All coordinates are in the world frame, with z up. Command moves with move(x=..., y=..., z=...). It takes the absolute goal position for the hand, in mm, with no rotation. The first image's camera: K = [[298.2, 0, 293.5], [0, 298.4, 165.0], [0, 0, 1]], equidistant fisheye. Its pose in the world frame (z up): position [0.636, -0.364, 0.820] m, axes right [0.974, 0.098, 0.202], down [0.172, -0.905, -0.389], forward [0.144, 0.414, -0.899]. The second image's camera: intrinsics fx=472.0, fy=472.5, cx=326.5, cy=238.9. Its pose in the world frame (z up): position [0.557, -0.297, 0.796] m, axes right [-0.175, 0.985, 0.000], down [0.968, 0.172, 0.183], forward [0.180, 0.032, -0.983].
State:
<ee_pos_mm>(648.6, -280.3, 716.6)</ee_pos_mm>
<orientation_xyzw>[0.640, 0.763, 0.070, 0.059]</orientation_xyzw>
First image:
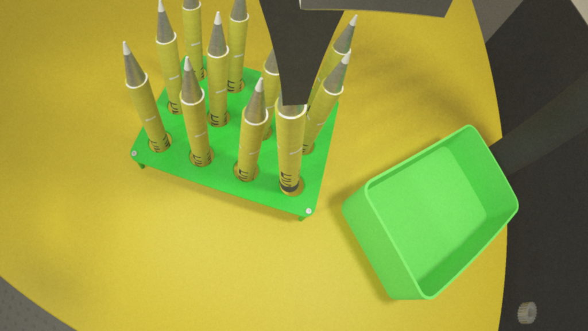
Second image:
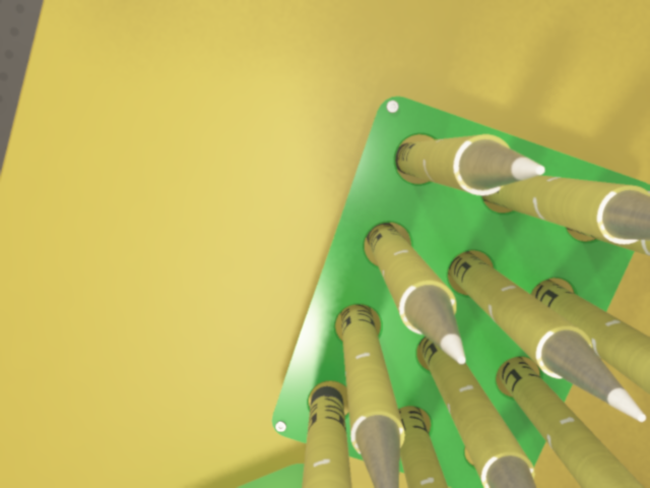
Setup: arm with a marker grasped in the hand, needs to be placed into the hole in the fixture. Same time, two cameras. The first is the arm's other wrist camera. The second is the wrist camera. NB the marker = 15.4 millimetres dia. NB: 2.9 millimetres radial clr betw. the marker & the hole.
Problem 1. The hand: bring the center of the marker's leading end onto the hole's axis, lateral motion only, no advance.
move(x=651.8, y=-278.0, z=716.6)
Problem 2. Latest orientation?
[0.640, 0.763, 0.070, 0.059]
